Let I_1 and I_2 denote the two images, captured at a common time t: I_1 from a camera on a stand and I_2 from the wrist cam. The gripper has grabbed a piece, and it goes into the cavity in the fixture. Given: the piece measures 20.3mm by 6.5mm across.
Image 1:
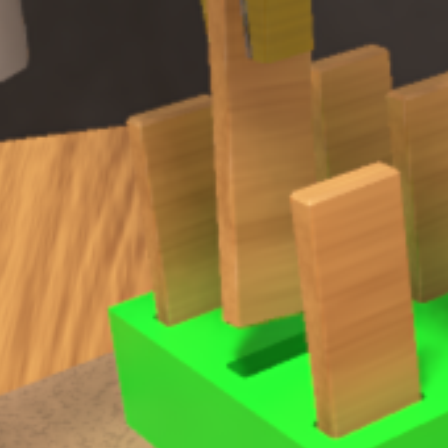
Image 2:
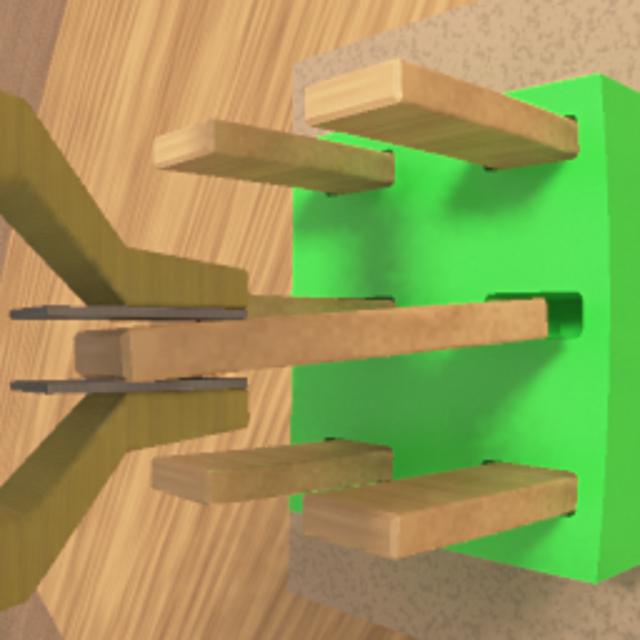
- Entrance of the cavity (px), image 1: (279, 353)
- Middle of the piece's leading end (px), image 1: (272, 316)
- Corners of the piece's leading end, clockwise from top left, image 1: (227, 323), (302, 304), (315, 310), (240, 329)
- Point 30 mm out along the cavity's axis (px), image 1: (261, 219)
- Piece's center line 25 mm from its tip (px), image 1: (266, 197)
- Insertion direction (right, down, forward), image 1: [0.11, 0.94, 0.31]
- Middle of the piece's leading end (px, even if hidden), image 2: (506, 319)
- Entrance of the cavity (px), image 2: (531, 315)
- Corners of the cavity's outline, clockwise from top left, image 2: (484, 293), (583, 290), (583, 338), (483, 337)
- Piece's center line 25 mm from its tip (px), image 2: (397, 329)
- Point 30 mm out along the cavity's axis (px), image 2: (424, 310)
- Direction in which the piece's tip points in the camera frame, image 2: [0.89, -0.08, 0.45]
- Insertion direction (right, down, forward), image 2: [0.82, 0.00, 0.57]
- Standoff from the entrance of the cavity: 8 mm
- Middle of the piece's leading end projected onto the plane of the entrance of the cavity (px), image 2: (531, 320)
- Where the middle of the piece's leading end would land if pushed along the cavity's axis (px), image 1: (276, 351)
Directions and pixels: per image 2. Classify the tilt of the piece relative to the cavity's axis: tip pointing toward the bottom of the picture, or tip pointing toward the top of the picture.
Up
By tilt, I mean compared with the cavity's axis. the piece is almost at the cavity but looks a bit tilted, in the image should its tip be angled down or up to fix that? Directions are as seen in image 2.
its tip should be angled down.
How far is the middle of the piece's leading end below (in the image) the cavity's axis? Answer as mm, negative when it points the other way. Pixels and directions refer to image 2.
1
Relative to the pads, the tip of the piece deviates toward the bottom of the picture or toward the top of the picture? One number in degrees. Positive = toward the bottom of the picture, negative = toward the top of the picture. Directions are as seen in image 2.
-4
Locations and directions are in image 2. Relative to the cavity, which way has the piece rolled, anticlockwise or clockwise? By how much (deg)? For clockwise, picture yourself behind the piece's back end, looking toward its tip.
1° anticlockwise
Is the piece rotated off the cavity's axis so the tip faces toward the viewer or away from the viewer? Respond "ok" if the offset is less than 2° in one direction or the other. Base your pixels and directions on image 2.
Toward
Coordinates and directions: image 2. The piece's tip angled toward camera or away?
toward
